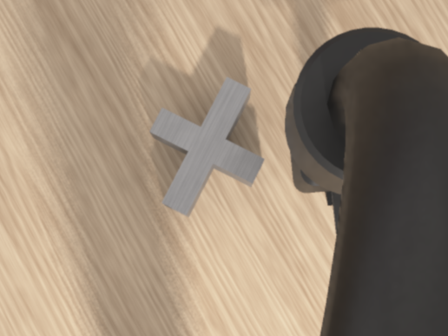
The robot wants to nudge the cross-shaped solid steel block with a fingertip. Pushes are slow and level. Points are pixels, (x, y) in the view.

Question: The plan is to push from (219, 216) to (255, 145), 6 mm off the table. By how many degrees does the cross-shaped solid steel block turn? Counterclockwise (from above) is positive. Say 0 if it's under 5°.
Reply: 45
